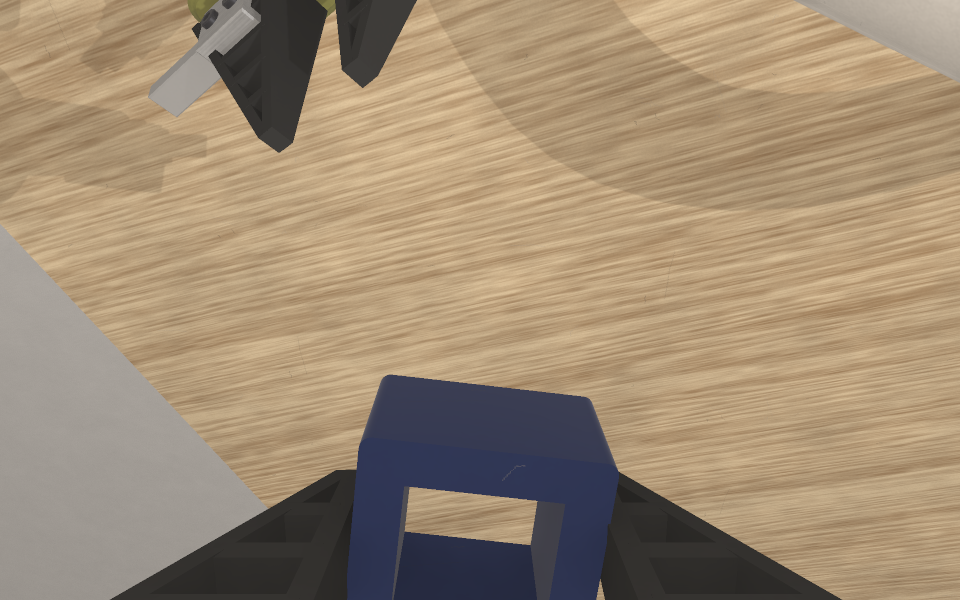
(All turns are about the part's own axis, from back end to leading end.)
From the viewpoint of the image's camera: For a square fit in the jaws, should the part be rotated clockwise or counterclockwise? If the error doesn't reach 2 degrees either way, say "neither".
counterclockwise

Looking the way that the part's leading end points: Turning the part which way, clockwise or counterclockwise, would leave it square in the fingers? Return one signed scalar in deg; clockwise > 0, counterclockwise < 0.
-7
